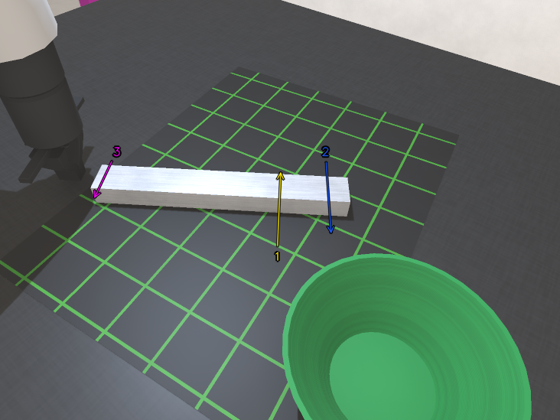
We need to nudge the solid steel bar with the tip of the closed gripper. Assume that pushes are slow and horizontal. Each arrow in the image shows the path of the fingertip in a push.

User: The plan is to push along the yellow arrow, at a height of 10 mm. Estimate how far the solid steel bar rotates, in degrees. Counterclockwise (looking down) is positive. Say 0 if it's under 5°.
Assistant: 23
